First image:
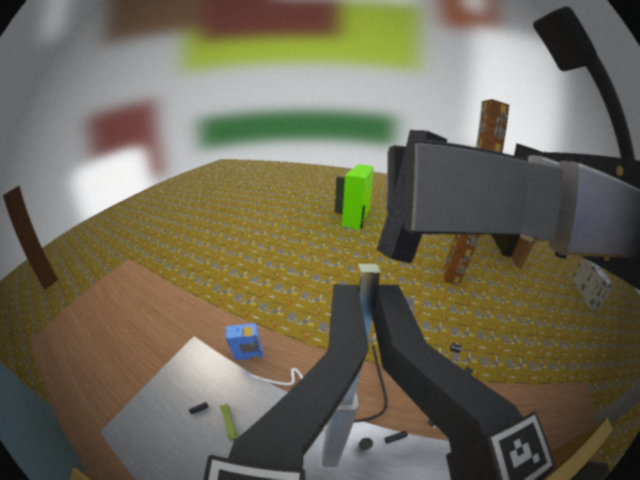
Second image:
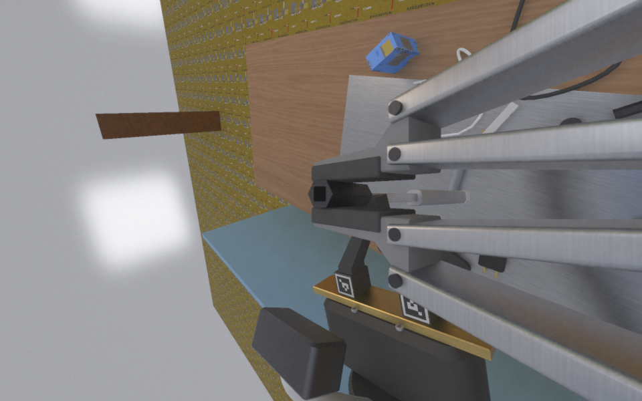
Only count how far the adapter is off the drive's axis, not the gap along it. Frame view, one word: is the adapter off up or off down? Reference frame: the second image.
up

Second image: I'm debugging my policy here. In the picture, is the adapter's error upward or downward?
Upward

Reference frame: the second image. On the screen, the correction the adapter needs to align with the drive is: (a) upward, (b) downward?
(b) downward

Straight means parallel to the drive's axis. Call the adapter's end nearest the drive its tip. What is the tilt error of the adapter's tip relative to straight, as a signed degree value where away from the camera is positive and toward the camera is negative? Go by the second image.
+11°

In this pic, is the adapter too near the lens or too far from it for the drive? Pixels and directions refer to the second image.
Too near
